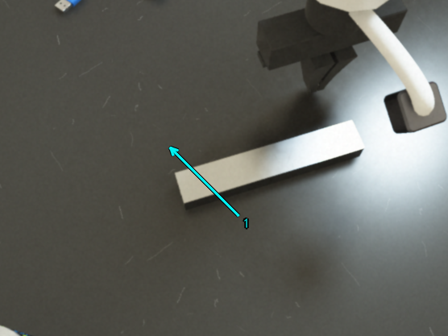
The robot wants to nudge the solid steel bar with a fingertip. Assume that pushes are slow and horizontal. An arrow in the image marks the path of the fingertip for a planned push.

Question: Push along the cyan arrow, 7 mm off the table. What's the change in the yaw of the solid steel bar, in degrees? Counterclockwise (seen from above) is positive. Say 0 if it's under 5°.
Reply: -32
